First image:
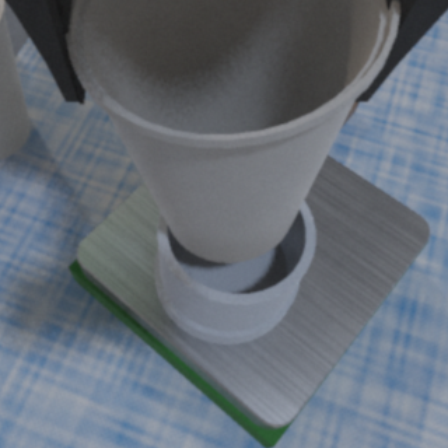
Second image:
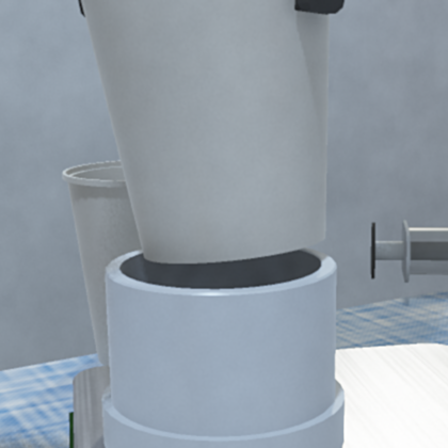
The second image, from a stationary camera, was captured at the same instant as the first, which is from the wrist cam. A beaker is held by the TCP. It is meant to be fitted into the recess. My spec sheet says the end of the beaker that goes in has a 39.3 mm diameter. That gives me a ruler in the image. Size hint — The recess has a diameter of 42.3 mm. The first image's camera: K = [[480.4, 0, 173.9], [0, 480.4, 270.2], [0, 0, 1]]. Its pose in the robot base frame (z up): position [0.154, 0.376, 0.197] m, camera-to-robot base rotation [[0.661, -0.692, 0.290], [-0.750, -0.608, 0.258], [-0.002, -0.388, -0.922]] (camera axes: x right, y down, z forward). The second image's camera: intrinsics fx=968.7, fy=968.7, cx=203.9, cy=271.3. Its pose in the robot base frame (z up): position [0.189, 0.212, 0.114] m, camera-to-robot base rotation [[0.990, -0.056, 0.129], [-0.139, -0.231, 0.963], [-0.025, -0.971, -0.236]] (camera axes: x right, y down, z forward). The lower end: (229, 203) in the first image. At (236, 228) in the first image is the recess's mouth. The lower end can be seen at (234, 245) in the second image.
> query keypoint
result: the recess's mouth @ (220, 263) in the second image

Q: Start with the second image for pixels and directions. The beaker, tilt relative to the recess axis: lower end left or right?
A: right
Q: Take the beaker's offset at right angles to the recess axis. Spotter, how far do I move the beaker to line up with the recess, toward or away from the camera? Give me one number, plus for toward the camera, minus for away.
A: +7 mm
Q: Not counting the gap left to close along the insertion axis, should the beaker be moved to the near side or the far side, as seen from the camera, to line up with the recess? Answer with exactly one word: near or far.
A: near
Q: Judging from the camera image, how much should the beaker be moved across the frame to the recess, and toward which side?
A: 3 mm toward the left
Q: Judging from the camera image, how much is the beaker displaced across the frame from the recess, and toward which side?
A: 3 mm toward the right
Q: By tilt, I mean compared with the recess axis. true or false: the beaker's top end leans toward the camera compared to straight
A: false
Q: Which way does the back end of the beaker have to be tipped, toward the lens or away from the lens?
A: Toward the lens
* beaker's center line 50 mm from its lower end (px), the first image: (227, 83)
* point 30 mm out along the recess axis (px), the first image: (250, 171)
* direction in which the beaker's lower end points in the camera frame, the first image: [0.11, 0.38, 0.92]
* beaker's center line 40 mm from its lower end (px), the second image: (213, 56)
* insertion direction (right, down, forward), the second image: [0.02, 0.97, 0.24]
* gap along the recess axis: 2 mm
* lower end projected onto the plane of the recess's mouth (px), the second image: (234, 255)
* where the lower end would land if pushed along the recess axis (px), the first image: (228, 207)
